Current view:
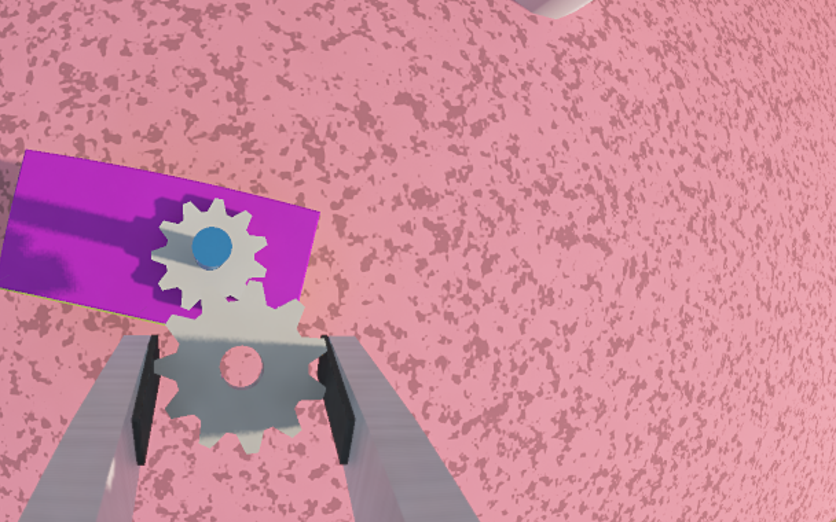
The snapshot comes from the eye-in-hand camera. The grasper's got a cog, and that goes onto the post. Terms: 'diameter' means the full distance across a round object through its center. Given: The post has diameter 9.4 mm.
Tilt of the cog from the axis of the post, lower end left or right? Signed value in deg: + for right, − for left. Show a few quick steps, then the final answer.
Lower end at (240, 365)
10 mm back along its center line: (242, 368)
If it were straight, that would be at (243, 373)
The difference has a component of 1.7 px left
At about 4.71 px/mm, that's 1.7 / 4.71 = 0.4 mm
Its rear end leans asin(0.4 / 10) = 2° that way, so its lower end points right
=> 2

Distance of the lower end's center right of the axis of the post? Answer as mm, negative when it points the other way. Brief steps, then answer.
Lower end at (240, 365), post at (212, 246)
Gap along the axis ≈ 4.5 mm
Pushed straight on, it lands at (239, 362)
Its miss has a component of 27.7 px right
Scale that way ≈ 4.26 px/mm
Offset = 27.7 / 4.26 = 6.5 mm
=> 6.5

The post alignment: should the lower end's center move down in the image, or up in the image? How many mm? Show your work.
Lower end at (240, 365), post at (212, 246)
Gap along the axis ≈ 4.5 mm
Pushed straight on, it lands at (239, 362)
Its miss has a component of 116.7 px down in the image
Scale that way ≈ 4.25 px/mm
Offset = 116.7 / 4.25 = 27.5 mm
=> up, 27.5 mm

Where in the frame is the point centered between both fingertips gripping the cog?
(239, 354)

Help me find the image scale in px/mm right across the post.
4.3

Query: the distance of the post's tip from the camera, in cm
13.0 cm
